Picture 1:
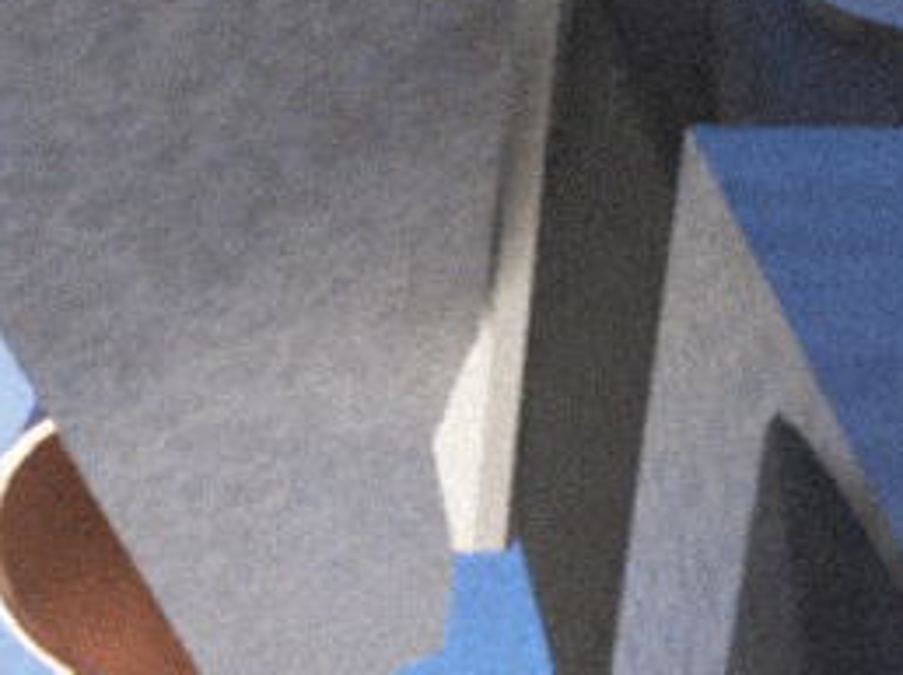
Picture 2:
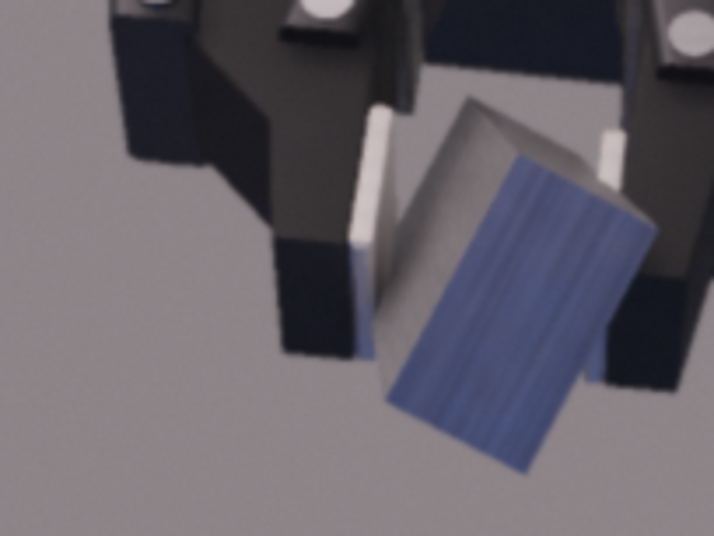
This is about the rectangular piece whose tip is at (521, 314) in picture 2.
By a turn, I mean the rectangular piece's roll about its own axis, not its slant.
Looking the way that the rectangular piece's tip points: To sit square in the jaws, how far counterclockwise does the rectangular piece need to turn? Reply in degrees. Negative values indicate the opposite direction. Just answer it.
-23
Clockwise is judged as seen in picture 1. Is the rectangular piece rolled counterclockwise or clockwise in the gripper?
Counterclockwise
